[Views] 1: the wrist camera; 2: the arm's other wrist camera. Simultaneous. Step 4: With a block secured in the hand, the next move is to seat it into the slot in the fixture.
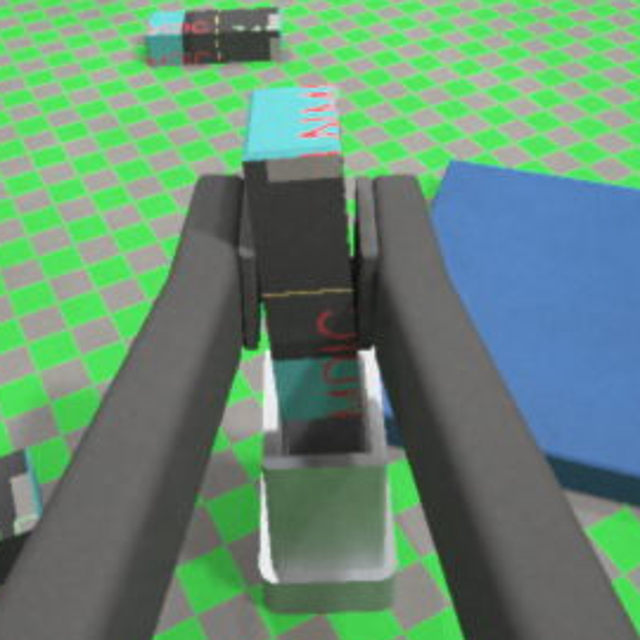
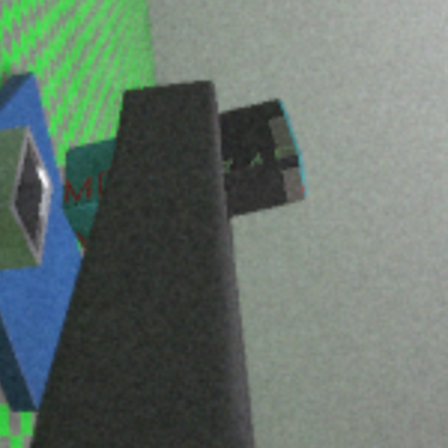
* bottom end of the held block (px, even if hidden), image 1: (321,377)
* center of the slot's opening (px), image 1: (322,402)
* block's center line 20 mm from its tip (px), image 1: (310,279)
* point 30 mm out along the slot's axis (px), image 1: (317,266)
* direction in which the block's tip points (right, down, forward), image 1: [0.09, 0.86, 0.51]
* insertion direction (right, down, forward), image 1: [0.03, 0.83, 0.55]
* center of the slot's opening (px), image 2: (33,194)
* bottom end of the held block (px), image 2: (72,198)
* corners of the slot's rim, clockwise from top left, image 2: (29,142), (47,185), (37,248), (16,205)
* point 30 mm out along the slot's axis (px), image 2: (168,175)
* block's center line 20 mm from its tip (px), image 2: (164,178)
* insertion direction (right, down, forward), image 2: [-0.98, 0.16, 0.08]
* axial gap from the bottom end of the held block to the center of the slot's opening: 9.3 mm
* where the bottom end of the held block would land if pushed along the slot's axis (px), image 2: (31,204)
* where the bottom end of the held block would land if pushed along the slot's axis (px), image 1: (322,416)
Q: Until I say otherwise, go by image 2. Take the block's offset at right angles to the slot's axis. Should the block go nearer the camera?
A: No
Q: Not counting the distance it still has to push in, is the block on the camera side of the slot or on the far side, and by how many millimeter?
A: On the camera side, 2.2 mm.
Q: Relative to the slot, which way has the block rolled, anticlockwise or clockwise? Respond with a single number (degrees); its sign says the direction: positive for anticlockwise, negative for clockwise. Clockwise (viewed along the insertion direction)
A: -0.9
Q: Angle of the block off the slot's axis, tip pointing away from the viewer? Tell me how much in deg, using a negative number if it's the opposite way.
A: 0.0
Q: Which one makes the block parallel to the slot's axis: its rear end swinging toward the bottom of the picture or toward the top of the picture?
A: down
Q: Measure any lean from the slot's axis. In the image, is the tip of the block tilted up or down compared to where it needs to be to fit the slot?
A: down
